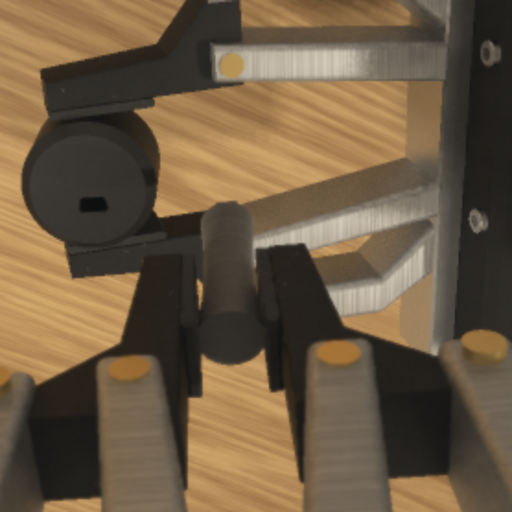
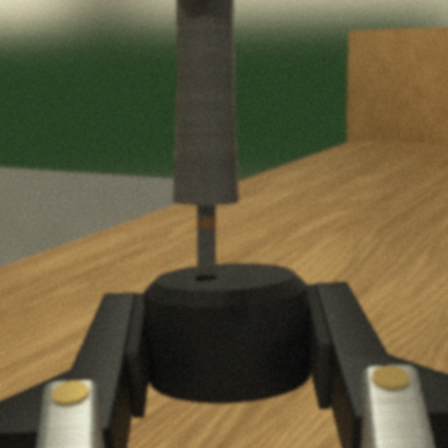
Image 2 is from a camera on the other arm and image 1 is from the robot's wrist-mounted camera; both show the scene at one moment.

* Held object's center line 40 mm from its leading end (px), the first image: (230, 310)
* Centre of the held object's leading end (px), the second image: (206, 272)
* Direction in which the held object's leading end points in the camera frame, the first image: [0.04, -0.39, 0.92]
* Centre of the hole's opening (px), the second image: (205, 277)
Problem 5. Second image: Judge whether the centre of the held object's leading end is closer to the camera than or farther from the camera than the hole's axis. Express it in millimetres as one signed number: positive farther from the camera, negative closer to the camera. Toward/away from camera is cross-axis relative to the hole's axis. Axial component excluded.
-24.6
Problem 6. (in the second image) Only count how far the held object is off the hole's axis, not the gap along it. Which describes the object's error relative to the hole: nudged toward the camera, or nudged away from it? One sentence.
It's nudged toward the camera.
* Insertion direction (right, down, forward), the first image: [0.03, -0.43, 0.90]
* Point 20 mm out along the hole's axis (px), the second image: (198, 145)
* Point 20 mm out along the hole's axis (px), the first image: (79, 253)
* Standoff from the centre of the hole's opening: 5.5 mm
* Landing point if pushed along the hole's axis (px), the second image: (208, 315)
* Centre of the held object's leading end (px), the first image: (226, 206)
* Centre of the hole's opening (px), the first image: (93, 205)
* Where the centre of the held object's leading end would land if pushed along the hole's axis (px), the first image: (226, 194)
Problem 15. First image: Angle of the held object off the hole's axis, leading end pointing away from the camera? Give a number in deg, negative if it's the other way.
3
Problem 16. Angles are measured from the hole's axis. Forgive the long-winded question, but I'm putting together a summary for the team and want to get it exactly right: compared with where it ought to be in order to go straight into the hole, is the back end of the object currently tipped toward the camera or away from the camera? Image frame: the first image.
Toward
